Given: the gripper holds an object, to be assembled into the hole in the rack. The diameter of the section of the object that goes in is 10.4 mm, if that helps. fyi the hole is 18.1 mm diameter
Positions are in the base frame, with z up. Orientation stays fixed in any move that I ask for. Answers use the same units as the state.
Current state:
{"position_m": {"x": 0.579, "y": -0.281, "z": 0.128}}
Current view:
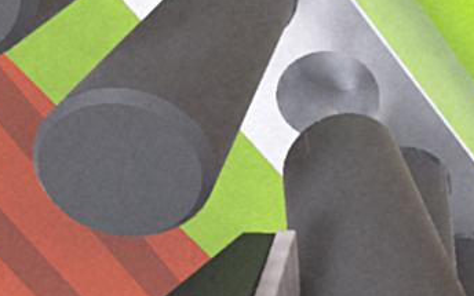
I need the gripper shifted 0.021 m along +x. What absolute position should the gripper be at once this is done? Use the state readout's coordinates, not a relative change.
{"x": 0.600, "y": -0.281, "z": 0.128}
